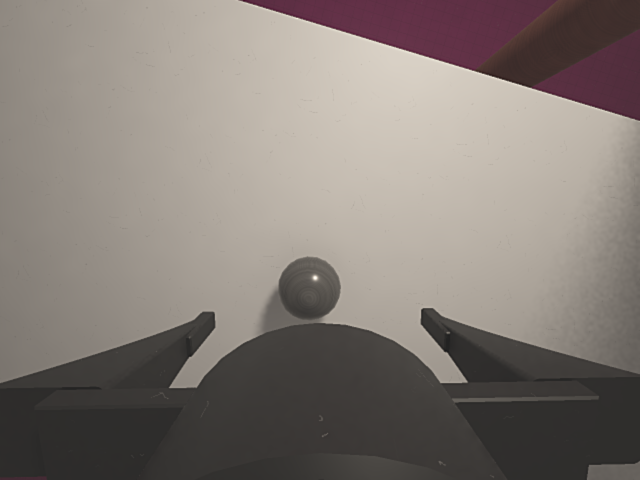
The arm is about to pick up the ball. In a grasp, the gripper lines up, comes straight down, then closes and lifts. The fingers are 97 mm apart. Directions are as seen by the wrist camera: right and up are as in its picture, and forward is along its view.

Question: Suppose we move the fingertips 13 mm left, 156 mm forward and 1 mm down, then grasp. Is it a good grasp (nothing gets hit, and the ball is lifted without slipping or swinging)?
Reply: Yes.
